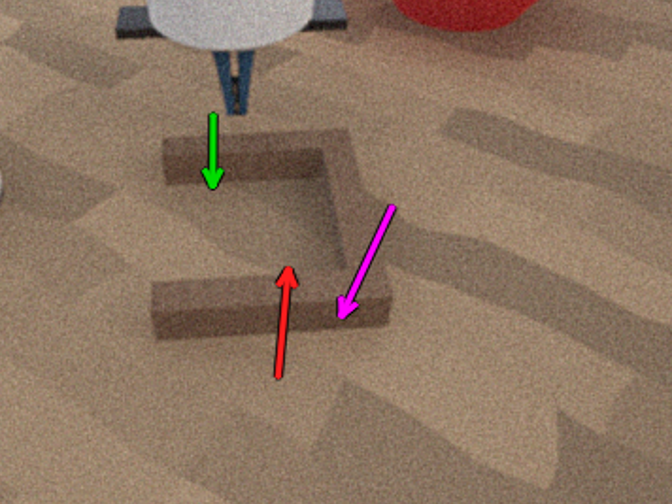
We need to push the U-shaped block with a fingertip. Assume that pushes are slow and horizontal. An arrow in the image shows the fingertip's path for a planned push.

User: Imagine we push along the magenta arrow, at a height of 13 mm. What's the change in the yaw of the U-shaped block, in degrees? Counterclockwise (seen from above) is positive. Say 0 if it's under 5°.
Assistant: -14
